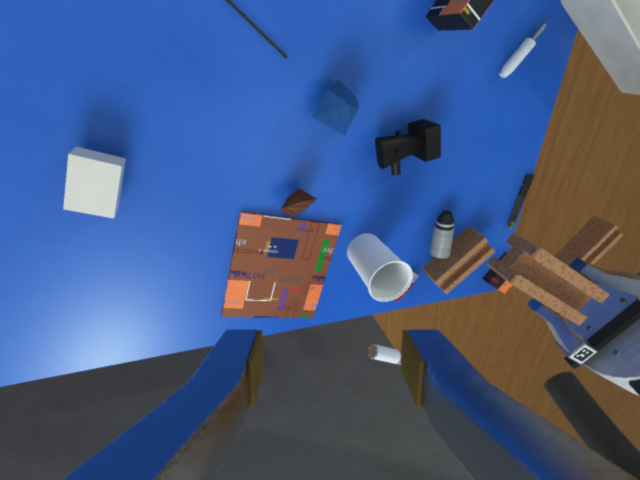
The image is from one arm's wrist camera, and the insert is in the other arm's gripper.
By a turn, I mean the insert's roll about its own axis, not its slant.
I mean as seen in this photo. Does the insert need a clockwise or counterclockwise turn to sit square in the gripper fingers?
Clockwise

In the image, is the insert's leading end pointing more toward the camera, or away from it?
Toward

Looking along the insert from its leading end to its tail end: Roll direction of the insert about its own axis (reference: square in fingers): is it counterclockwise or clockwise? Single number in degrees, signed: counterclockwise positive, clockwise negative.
+7
